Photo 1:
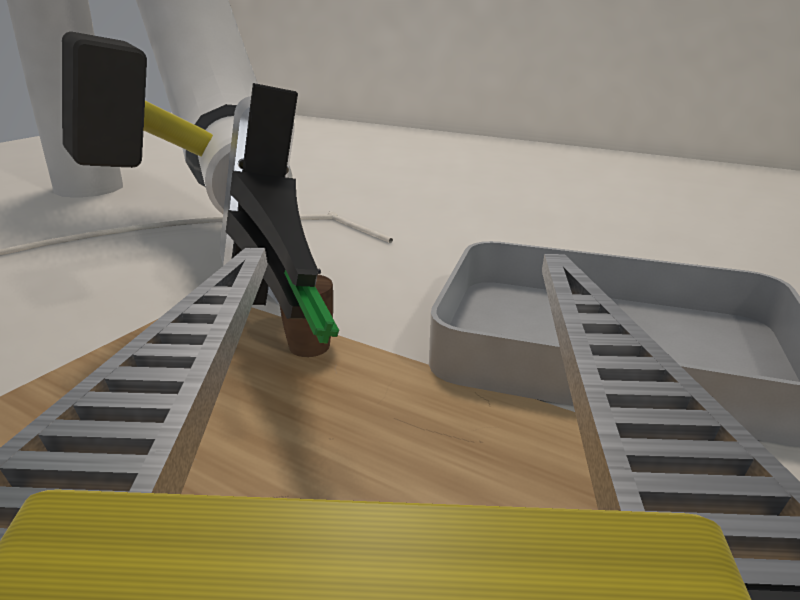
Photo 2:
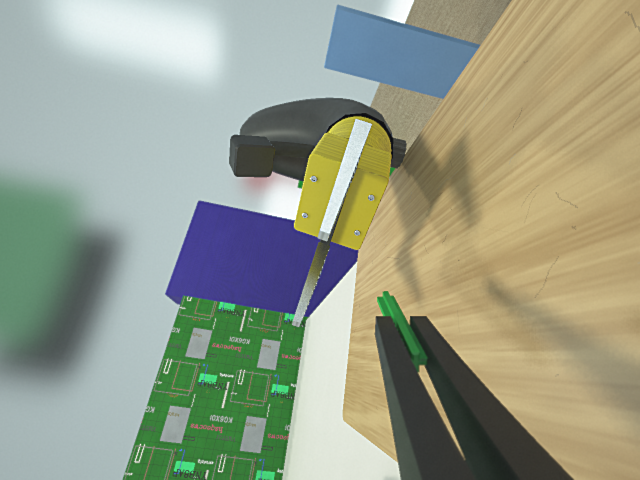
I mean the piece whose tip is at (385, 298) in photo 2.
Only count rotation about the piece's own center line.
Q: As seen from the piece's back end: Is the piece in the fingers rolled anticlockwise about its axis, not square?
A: yes

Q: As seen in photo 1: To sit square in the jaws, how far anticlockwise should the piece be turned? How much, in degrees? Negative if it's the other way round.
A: 5
